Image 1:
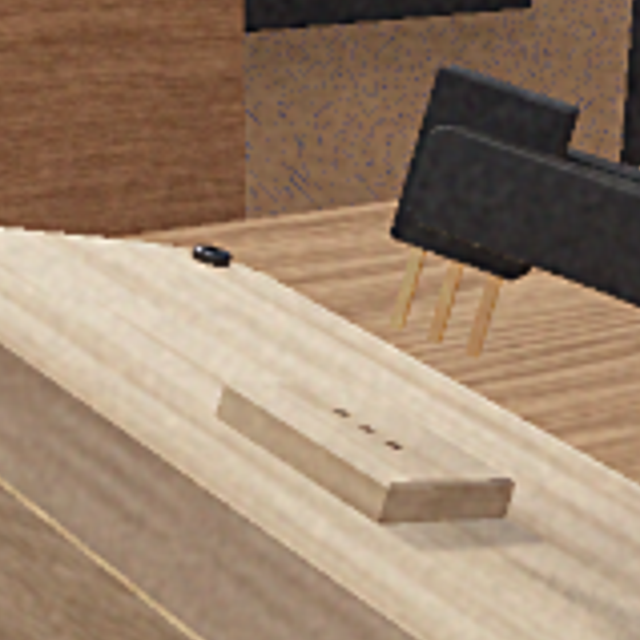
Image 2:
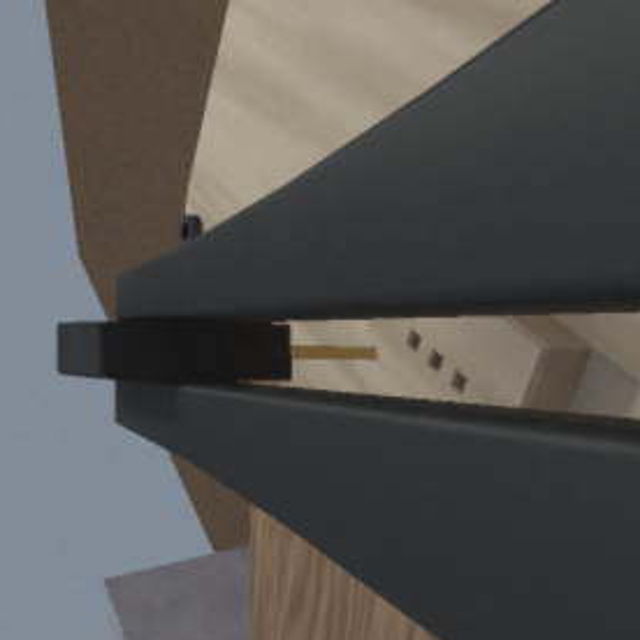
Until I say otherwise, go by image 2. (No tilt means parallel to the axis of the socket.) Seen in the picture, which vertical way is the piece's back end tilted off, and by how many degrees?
Down, 1.9°
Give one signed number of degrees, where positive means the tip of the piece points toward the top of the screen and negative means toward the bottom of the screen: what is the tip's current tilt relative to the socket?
1.9
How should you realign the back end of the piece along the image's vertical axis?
Tilt it up
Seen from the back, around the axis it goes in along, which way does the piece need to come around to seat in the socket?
Clockwise
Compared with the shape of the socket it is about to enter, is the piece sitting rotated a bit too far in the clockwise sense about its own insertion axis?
No
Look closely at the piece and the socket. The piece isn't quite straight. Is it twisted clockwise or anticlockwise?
anticlockwise
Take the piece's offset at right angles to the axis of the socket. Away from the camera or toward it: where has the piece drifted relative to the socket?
Toward it
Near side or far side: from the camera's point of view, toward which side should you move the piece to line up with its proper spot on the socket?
Far side
